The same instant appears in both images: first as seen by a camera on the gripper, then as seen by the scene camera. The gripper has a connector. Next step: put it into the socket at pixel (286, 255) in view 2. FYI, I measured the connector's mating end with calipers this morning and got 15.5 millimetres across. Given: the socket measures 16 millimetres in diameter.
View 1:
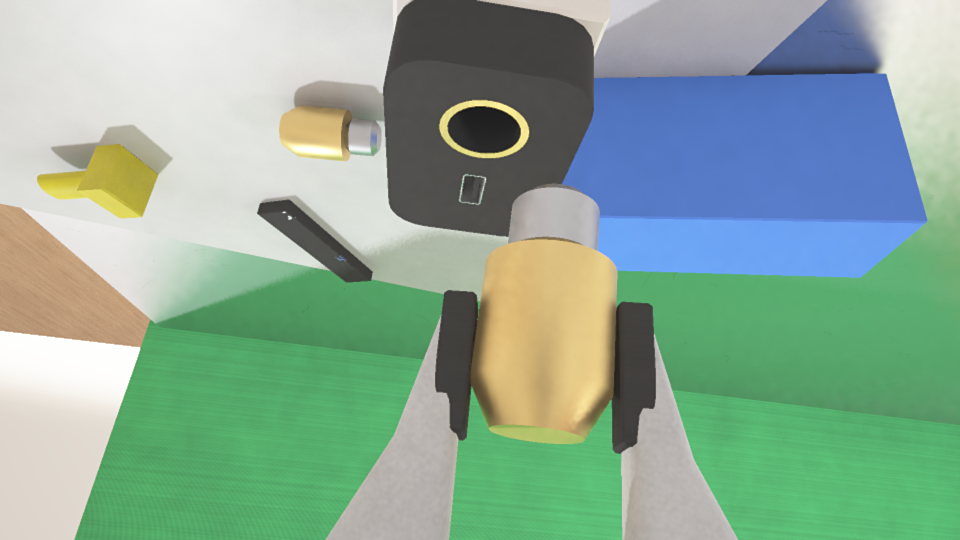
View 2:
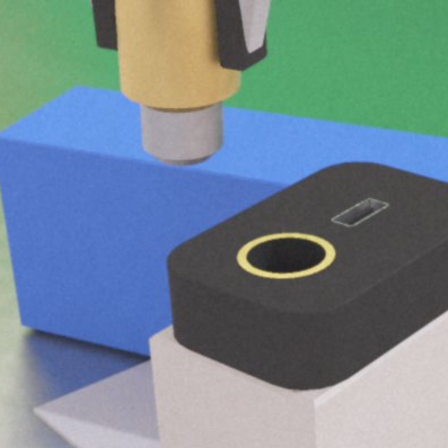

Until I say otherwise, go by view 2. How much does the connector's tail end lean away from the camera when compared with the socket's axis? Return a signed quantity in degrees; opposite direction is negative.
-1.5
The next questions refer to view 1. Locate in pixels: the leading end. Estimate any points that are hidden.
(556, 200)
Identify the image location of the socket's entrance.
(484, 131)
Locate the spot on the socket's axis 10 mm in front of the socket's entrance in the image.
(480, 169)
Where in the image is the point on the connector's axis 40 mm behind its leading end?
(536, 425)
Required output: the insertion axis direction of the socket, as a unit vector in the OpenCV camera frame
[0.08, -0.91, 0.42]
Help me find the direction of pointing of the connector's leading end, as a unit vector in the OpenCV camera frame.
[0.13, -0.90, 0.41]
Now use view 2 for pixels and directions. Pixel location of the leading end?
(183, 154)
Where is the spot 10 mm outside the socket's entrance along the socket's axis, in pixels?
(283, 209)
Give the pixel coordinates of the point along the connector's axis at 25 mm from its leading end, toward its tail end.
(178, 28)
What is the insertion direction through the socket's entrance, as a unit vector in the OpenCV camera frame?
[0.07, 0.87, 0.49]
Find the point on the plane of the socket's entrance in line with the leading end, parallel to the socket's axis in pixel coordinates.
(193, 261)
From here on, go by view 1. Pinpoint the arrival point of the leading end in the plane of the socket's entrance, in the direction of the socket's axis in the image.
(559, 100)
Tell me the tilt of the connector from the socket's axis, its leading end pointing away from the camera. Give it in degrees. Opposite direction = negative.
0.0
